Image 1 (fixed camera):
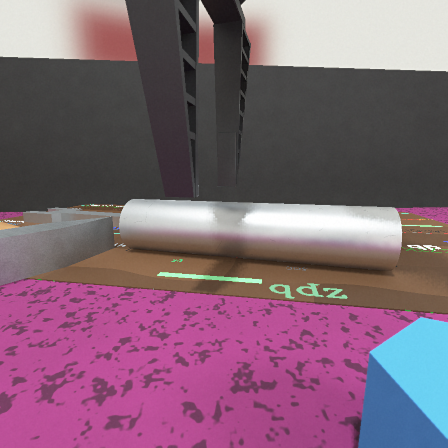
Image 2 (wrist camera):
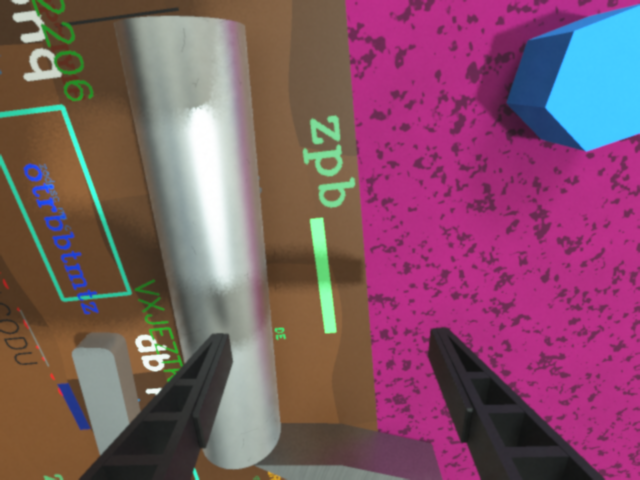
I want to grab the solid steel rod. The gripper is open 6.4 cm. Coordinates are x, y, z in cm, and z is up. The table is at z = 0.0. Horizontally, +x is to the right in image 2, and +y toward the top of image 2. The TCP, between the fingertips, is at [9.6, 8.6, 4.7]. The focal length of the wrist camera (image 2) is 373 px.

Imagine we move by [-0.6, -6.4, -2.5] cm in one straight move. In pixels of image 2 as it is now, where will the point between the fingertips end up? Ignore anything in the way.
[313, 423]

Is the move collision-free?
No
